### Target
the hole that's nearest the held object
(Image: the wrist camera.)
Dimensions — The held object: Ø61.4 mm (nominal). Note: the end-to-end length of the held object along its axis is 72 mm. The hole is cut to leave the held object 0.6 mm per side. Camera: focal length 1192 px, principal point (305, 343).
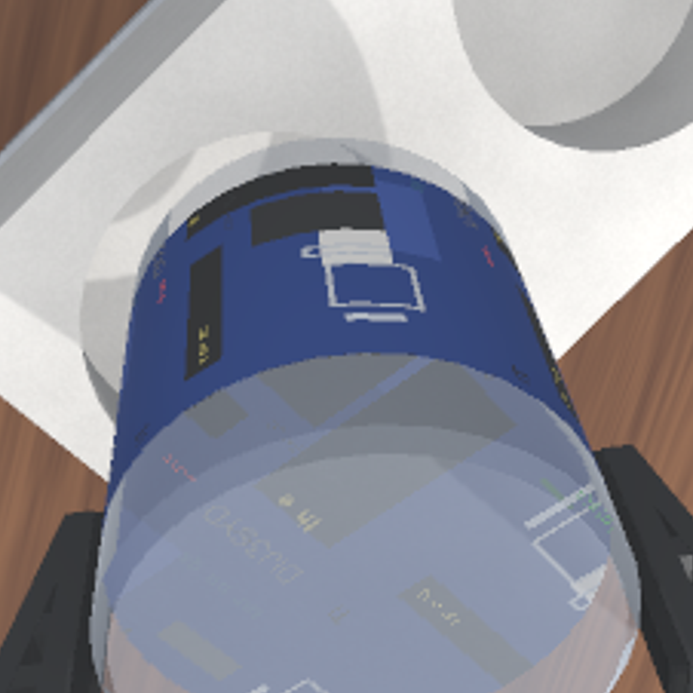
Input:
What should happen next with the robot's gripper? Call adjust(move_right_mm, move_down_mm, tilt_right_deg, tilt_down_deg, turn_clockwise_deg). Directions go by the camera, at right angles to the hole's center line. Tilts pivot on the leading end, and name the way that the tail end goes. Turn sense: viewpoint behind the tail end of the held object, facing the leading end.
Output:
adjust(-7.1, 3.9, 13, -13, 0)

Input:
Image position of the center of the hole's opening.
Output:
(268, 318)

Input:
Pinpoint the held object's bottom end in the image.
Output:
(325, 309)

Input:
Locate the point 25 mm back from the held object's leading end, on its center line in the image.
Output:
(337, 402)

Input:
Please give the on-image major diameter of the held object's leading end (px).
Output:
357

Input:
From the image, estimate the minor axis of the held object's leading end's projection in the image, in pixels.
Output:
301

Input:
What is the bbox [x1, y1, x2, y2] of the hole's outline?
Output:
[81, 133, 442, 486]

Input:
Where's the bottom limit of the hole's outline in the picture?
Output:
(270, 485)

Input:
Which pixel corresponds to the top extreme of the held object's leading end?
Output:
(330, 144)

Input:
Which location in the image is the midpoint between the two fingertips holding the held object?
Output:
(349, 496)

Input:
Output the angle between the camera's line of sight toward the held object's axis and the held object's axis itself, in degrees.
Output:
32.4

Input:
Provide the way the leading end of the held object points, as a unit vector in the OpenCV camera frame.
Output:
[-0.05, -0.56, 0.83]

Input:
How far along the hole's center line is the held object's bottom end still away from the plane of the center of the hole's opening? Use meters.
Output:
0.0092 m

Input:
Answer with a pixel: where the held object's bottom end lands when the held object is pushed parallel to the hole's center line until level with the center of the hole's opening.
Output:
(309, 292)
